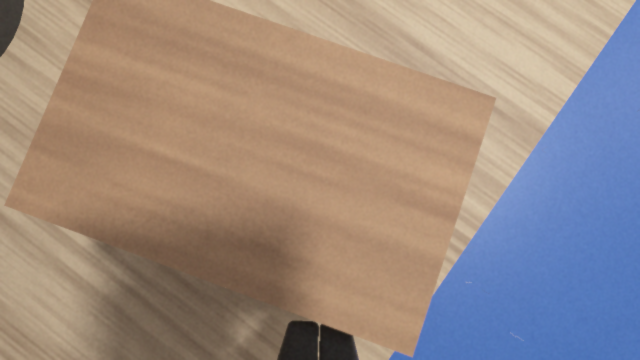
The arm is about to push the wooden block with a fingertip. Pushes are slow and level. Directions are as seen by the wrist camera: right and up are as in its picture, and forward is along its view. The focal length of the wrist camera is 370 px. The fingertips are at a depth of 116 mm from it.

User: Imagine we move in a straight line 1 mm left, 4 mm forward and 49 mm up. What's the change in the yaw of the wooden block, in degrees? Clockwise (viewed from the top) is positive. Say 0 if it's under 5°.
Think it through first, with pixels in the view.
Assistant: The push goes from [318, 354] to [314, 197].
In the view, it goes mostly up.
The center of mass is at [276, 172].
The push's line passes right of the center of mass.
Pushing up, right of the center of mass, turns it counterclockwise.
Answer: -26

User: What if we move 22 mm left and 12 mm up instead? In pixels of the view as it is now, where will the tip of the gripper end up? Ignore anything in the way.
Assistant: [247, 315]

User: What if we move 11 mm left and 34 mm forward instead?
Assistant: [292, 315]
